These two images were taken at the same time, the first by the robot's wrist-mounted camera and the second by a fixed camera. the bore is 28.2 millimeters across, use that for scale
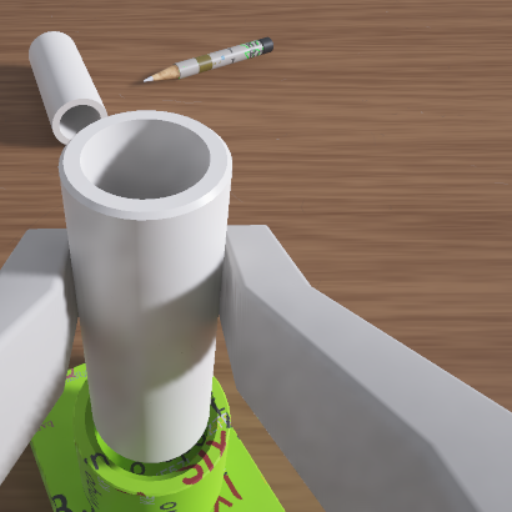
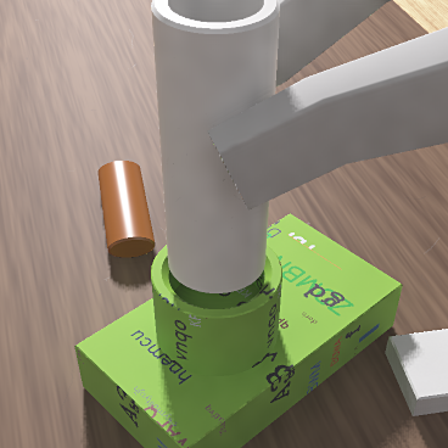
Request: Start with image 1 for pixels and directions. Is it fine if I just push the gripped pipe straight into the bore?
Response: Yes. It's lined up and straight, so guide it straight in.
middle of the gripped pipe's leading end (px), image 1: [150, 404]
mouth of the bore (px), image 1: [151, 413]
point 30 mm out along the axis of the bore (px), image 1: [149, 339]
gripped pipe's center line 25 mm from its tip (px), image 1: [149, 341]
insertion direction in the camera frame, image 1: [0.02, 0.77, 0.63]
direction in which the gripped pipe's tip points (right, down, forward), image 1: [0.02, 0.77, 0.64]
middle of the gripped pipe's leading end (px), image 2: [216, 259]
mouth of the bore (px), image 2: [216, 269]
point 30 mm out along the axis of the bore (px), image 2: [216, 185]
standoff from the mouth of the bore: 4.2 mm
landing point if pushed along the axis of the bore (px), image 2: [216, 270]
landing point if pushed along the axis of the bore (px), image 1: [150, 413]
